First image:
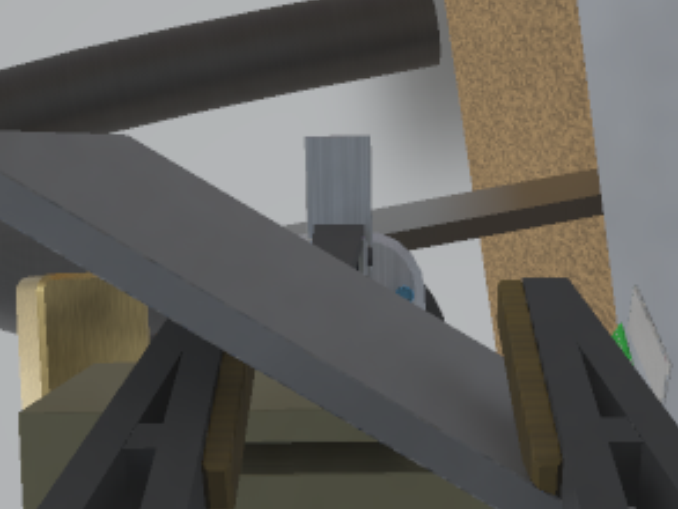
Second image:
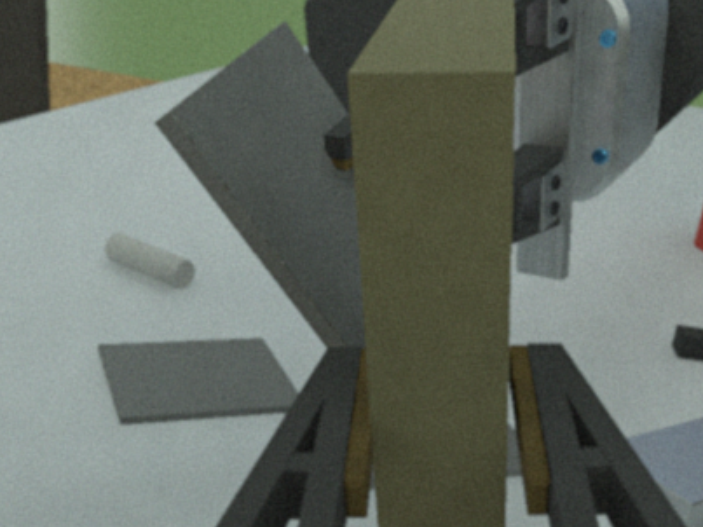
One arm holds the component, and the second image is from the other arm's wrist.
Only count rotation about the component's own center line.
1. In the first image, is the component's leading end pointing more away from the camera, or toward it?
Away
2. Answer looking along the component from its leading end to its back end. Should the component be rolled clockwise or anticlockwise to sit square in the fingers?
Clockwise
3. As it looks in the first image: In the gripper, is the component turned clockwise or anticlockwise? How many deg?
Clockwise, 32 degrees
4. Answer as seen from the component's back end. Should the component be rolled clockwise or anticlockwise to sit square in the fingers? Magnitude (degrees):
Anticlockwise, 32 degrees
